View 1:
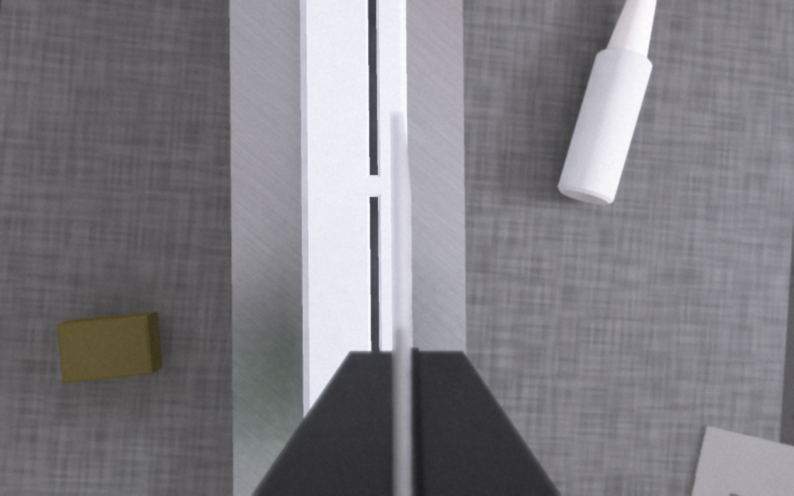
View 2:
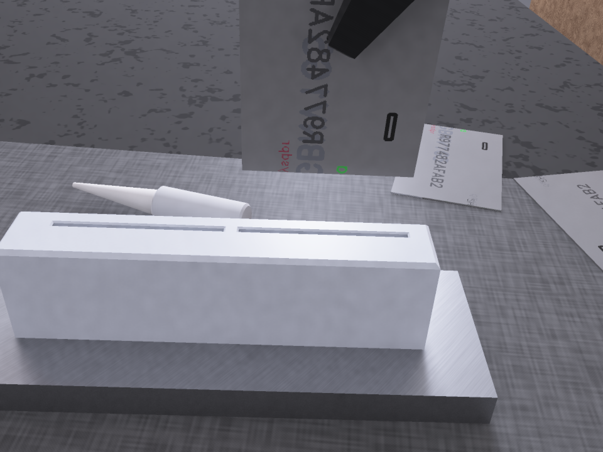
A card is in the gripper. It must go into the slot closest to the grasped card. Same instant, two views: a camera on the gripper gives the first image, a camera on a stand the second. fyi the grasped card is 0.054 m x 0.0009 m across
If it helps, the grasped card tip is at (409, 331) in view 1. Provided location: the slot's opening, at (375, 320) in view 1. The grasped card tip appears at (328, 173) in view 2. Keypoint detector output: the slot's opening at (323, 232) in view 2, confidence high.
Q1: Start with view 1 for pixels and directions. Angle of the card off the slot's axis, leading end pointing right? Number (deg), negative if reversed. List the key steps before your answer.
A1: Leading end at (409, 331)
50 mm back along its center line: (406, 382)
If it were straight, that would be at (456, 378)
The difference has a component of 49.5 px left
At about 7.94 px/mm, that's 49.5 / 7.94 = 6.2 mm
Its rear end leans asin(6.2 / 50) = 7° that way, so its leading end points right
=> 7

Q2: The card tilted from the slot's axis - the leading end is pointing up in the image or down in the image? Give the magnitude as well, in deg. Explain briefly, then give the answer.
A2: Leading end at (409, 331)
50 mm back along its center line: (406, 382)
If it were straight, that would be at (456, 378)
The difference has a component of 3.8 px down in the image
At about 8.03 px/mm, that's 3.8 / 8.03 = 0.5 mm
Its rear end leans asin(0.5 / 50) = 1° that way, so its leading end points up in the image
=> Up, 1 deg

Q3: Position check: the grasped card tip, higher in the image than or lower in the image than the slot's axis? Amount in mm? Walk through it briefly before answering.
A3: Leading end at (409, 331), slot at (375, 320)
Gap along the axis ≈ 18.7 mm
Pushed straight in, it lands at (400, 322)
Its miss has a component of 1.8 px down in the image
Scale that way ≈ 4.5 px/mm
Offset = 1.8 / 4.5 = 0.4 mm
=> Lower, 0.4 mm

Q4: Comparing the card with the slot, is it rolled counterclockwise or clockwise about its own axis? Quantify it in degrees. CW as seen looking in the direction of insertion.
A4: 0 deg

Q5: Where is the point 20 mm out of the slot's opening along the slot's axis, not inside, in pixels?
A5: (381, 330)

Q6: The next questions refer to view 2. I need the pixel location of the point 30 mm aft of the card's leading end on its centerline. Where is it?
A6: (335, 88)

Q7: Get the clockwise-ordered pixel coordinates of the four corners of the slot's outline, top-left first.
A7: (240, 227), (406, 233), (407, 236), (239, 231)

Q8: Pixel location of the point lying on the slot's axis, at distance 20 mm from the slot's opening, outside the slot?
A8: (327, 178)

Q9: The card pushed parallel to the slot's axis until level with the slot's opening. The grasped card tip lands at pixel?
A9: (324, 222)
